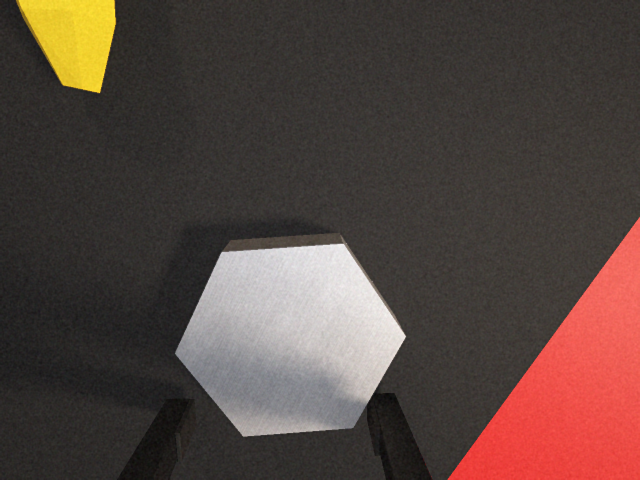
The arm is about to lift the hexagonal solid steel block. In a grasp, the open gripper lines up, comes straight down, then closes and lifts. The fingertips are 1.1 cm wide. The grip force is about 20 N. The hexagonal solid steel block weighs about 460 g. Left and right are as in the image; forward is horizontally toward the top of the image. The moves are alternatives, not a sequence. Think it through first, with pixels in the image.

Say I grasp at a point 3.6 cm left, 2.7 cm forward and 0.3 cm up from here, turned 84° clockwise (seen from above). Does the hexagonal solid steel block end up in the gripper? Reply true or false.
Open fingertips: (156, 259) and (192, 425)
Their height above the table: 0.8 cm
Way in: clear.
The fingers overlap it by 0.9 cm from their tips.
They meet a corner or a slope.
That's too steep for friction to hold.
Answer: false

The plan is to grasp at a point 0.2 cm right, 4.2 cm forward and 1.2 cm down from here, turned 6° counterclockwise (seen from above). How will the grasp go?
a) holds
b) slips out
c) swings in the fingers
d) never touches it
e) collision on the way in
Open fingertips: (203, 297) and (370, 278)
Their height above the table: -0.6 cm
Way in: a finger hits the hexagonal solid steel block at (384, 314).
Answer: e
